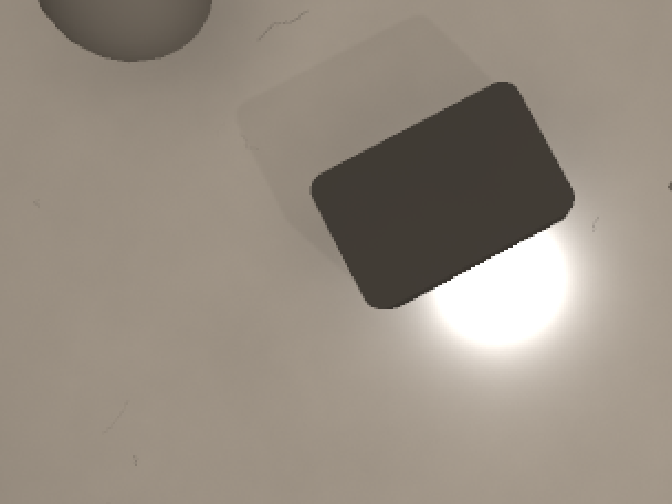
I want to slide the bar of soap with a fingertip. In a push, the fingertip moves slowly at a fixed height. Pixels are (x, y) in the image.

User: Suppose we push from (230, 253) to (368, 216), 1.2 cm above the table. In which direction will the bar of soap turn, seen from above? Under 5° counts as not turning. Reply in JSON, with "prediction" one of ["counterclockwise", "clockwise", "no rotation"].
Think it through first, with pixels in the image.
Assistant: In the image, it goes mostly right.
The center of mass is at (445, 198).
The push's line passes through the center of mass.
Pushing right, through the center of mass, slides it with almost no turn.
Answer: {"prediction": "no rotation"}
